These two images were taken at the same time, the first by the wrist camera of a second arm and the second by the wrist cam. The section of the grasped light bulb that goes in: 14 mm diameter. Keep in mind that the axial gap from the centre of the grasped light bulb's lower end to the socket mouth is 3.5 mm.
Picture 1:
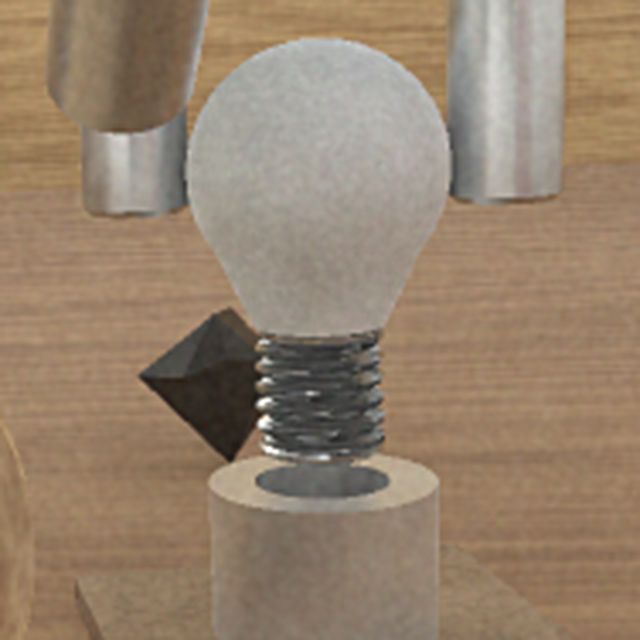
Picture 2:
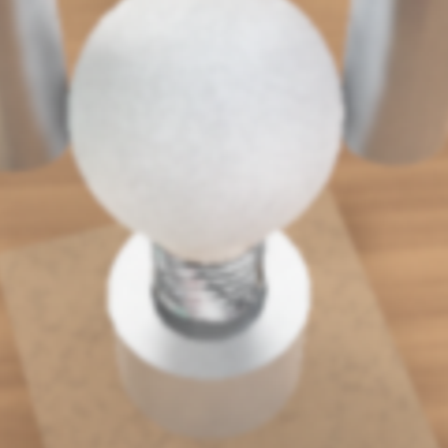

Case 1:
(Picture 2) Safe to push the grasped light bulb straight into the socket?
Yes. It's lined up and straight, so slide it straight in.
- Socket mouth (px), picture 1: [322, 480]
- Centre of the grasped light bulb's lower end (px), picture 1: [321, 449]
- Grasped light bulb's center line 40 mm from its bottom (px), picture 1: [314, 80]
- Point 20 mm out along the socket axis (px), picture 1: [318, 301]
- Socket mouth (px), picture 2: [208, 290]
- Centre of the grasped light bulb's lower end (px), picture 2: [208, 275]
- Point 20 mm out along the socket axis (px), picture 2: [207, 196]
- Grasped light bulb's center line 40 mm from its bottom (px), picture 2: [204, 52]
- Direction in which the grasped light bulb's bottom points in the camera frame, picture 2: [0.00, 0.49, 0.87]
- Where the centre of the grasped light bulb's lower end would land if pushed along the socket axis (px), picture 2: [208, 290]
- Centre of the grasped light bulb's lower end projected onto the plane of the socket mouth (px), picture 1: [322, 480]

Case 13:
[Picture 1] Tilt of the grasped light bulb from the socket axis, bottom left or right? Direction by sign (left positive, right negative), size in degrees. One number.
0
